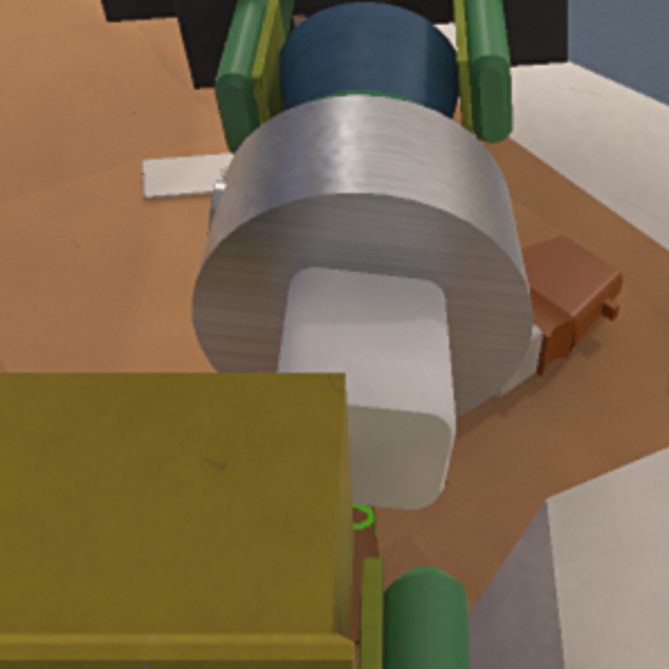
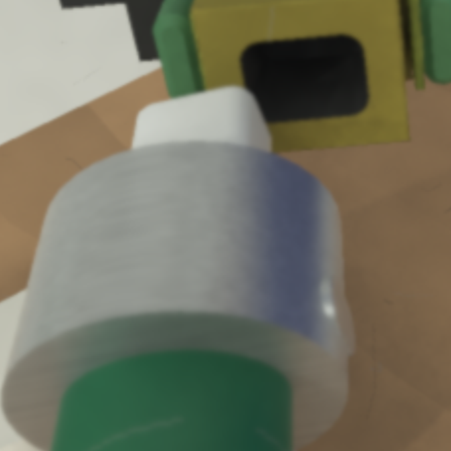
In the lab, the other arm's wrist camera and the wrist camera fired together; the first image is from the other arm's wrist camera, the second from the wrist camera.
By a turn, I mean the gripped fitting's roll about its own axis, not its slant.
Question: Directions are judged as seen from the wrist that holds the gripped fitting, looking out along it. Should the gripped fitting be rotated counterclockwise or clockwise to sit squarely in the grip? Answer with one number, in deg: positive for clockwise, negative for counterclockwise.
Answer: 13.5

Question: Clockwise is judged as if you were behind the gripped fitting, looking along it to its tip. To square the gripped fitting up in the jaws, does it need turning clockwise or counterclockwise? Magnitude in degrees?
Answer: 13.5° clockwise

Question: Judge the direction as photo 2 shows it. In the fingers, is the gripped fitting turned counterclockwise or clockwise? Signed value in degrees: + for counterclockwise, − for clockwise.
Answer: 13.5

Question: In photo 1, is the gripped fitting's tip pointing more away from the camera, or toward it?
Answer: Toward

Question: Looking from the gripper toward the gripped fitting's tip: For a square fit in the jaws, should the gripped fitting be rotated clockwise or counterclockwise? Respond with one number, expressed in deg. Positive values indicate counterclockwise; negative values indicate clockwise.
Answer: -13.5
